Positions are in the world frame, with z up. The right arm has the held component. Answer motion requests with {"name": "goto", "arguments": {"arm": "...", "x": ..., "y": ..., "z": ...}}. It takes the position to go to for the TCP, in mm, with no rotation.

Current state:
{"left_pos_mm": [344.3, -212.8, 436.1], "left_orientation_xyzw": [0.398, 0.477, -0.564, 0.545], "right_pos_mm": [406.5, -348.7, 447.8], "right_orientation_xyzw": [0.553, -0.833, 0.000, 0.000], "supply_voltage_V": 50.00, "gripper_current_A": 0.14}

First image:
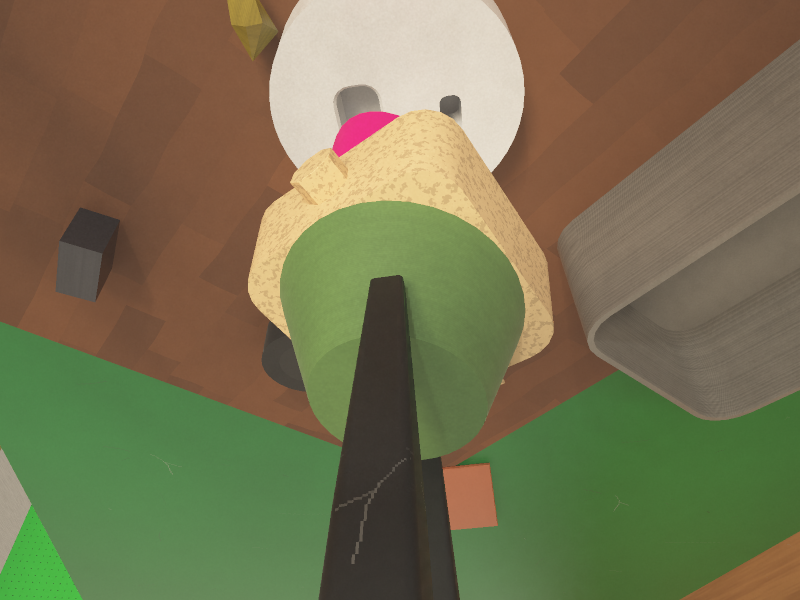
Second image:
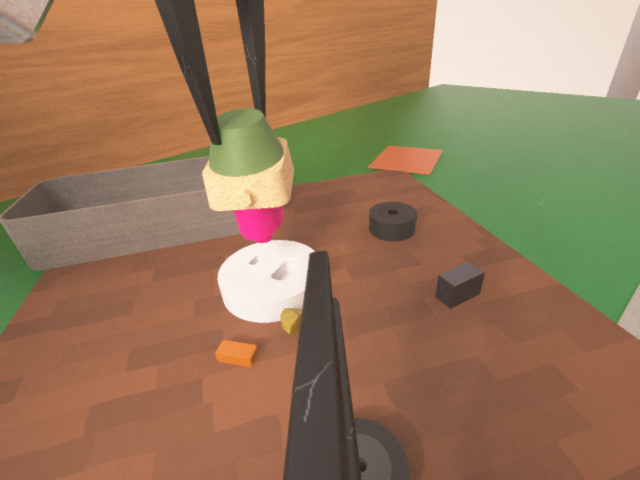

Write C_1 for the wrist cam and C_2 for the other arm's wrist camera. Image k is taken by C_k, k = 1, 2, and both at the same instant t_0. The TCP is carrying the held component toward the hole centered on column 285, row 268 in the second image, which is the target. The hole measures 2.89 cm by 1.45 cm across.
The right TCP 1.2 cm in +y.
{"name": "goto", "arguments": {"arm": "right", "x": 406.5, "y": -336.7, "z": 447.8}}
